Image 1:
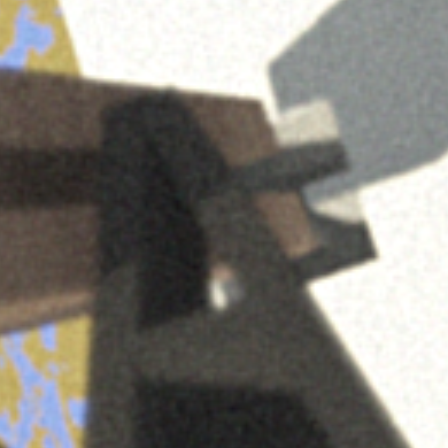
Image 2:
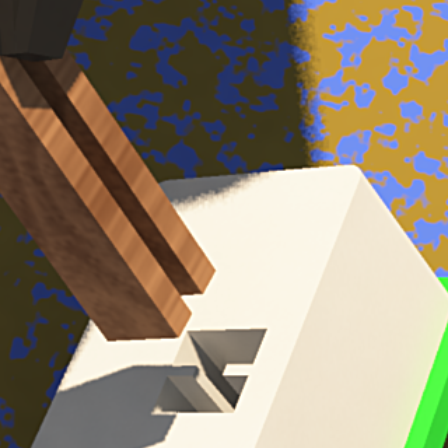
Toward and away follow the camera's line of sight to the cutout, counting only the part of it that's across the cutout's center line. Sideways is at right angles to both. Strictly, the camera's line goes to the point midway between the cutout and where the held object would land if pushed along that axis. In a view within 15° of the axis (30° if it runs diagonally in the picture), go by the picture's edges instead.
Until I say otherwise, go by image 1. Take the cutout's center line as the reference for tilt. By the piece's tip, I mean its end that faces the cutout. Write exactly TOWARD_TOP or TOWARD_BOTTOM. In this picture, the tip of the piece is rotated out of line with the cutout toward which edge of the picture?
TOWARD_TOP
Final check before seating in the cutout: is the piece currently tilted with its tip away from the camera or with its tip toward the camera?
It is tilted with its tip 5.0° away from the camera.
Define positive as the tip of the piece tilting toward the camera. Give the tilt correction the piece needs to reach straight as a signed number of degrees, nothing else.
5.0
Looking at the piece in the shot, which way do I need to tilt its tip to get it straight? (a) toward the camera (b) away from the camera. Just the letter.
a
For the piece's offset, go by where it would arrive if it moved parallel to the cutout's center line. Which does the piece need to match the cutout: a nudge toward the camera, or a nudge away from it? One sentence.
It needs a nudge toward the camera.
